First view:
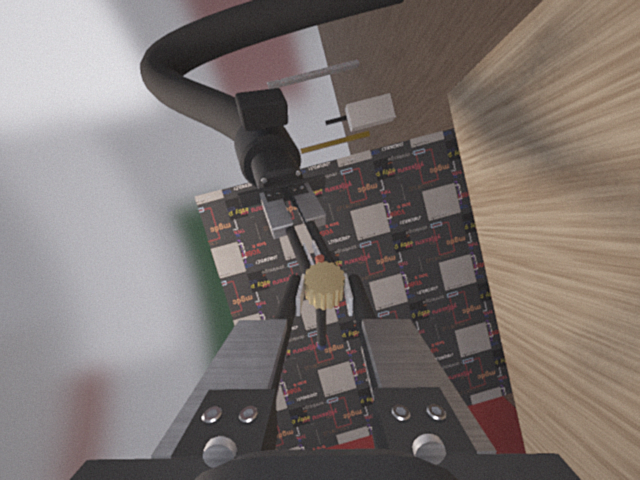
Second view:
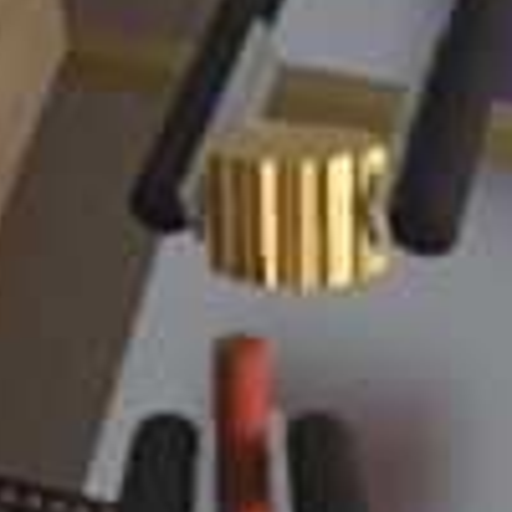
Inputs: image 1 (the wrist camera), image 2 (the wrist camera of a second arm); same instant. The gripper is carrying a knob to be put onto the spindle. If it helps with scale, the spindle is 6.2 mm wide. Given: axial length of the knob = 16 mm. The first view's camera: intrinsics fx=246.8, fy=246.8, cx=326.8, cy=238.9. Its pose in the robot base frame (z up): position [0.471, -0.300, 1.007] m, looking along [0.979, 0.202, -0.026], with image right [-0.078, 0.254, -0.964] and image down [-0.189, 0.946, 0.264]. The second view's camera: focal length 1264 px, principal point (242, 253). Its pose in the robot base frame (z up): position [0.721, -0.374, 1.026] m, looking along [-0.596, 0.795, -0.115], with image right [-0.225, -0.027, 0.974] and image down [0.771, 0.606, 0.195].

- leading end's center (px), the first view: (324, 292)
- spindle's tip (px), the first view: (319, 257)
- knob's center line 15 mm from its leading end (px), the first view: (324, 278)
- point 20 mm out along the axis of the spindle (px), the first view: (319, 237)
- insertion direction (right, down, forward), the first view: [-0.01, 0.71, 0.70]
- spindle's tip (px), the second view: (238, 342)
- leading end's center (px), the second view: (296, 259)
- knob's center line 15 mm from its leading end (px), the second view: (295, 152)
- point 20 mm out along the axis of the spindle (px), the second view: (233, 171)
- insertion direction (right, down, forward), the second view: [0.03, 0.95, 0.30]
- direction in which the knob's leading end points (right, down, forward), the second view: [0.03, 0.95, 0.30]
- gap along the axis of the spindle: 0.1 mm
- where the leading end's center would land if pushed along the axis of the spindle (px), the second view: (296, 261)
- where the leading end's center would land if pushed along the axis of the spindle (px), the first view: (324, 292)
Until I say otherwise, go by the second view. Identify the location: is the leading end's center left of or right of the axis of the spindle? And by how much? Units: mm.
right, 7.4 mm
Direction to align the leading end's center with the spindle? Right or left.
left
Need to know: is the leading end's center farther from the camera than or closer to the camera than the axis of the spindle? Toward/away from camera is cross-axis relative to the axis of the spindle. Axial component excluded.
farther
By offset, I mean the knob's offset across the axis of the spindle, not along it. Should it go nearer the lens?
Yes
